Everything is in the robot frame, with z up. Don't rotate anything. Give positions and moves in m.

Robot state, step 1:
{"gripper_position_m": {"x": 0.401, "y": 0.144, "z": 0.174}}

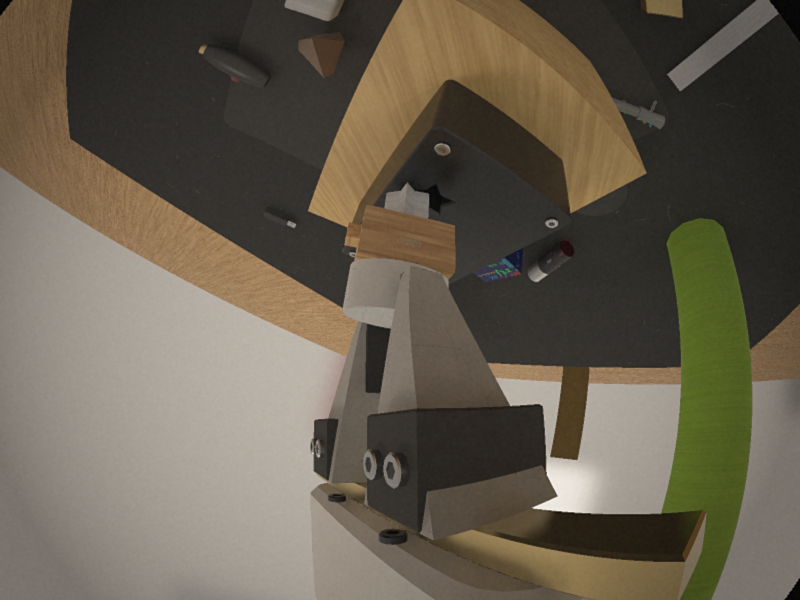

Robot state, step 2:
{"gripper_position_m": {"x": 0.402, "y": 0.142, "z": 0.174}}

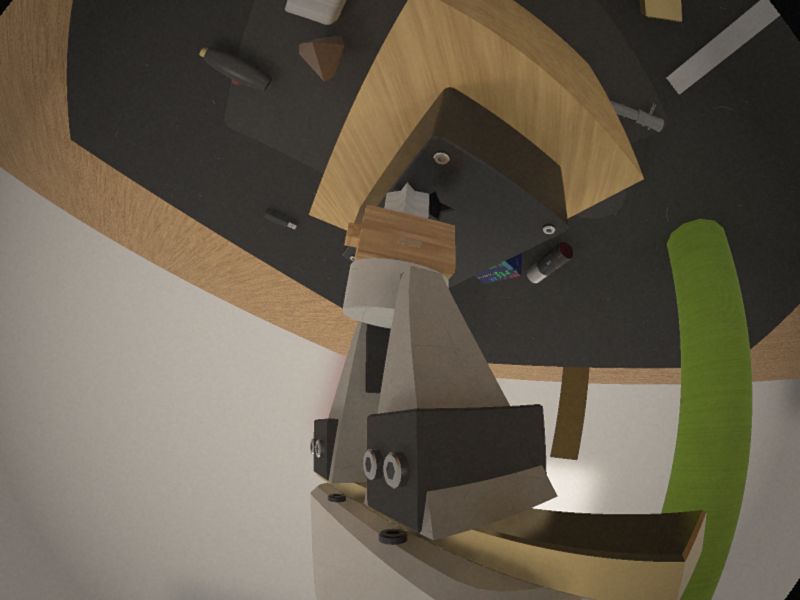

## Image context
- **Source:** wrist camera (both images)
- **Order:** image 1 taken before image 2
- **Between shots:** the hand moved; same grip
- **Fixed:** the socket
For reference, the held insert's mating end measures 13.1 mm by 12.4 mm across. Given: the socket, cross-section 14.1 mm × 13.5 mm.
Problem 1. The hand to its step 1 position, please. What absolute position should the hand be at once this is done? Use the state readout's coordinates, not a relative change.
{"x": 0.401, "y": 0.144, "z": 0.174}
